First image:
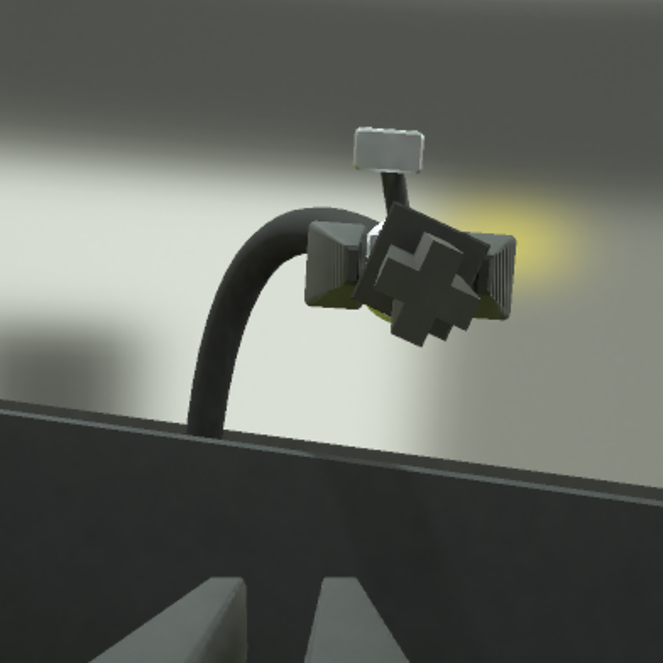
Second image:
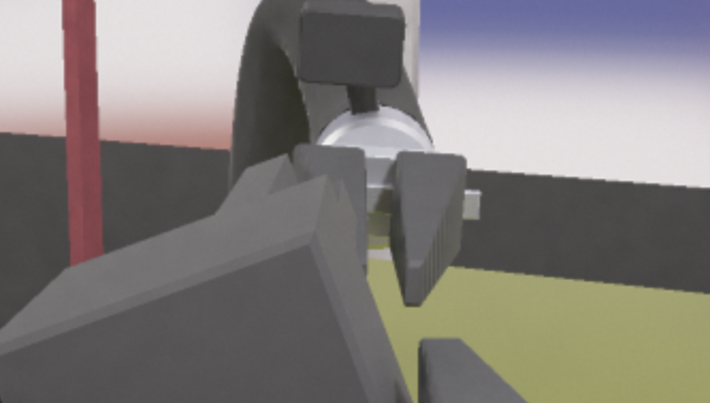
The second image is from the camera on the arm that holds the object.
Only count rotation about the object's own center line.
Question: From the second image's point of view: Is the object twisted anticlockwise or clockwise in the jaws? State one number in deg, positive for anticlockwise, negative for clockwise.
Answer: 20

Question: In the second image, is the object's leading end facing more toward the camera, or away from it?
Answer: Away

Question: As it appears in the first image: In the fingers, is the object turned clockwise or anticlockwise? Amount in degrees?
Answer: 20 degrees clockwise

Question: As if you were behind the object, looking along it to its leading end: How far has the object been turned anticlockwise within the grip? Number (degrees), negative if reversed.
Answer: 20

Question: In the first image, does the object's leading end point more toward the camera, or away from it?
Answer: Toward
